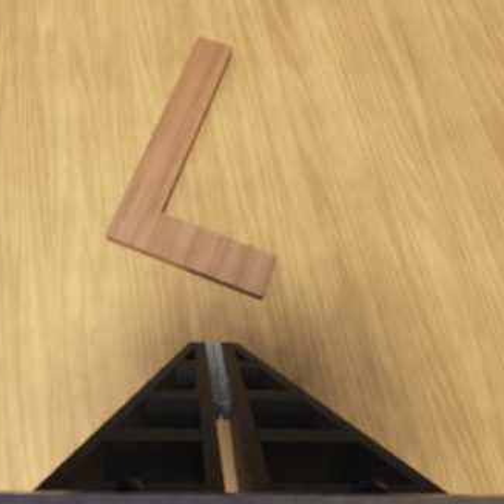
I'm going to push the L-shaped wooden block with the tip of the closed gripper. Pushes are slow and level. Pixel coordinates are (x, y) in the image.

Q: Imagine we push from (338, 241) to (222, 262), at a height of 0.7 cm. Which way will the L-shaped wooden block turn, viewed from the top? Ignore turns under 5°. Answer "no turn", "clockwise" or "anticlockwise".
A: clockwise
